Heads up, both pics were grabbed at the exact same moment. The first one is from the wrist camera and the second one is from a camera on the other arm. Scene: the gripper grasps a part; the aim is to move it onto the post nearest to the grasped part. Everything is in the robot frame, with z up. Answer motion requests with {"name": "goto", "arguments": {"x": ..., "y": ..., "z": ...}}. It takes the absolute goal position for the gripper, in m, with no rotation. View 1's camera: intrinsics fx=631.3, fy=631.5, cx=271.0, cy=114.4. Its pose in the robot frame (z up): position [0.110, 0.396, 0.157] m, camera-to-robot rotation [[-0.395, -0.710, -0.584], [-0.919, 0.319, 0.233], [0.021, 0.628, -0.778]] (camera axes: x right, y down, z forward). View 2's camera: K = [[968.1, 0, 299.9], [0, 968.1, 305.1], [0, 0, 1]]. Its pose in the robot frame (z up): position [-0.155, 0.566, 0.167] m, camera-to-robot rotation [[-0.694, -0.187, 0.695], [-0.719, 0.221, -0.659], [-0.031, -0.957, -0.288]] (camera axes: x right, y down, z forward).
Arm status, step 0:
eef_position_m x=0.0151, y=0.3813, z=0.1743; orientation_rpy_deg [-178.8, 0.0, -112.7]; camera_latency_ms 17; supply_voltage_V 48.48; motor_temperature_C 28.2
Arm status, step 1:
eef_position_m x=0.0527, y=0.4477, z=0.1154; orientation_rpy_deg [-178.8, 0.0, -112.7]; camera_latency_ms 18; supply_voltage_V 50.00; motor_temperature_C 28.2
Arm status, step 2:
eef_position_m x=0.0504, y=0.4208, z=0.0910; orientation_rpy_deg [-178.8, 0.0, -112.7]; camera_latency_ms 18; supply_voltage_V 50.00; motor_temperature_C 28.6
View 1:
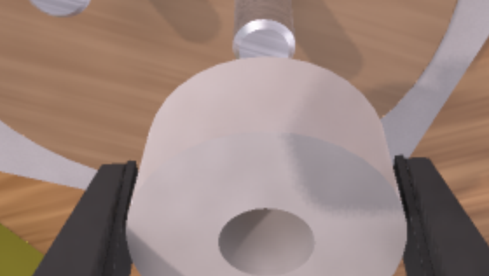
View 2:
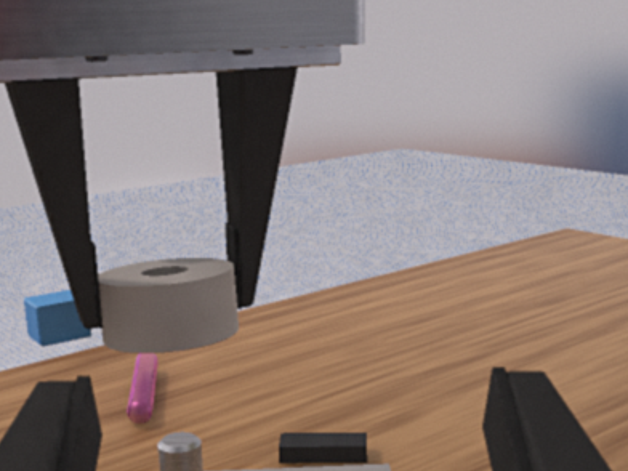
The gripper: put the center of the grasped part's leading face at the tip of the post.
{"name": "goto", "arguments": {"x": 0.0502, "y": 0.4209, "z": 0.0603}}

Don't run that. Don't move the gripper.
{"name": "goto", "arguments": {"x": 0.0504, "y": 0.4208, "z": 0.0910}}
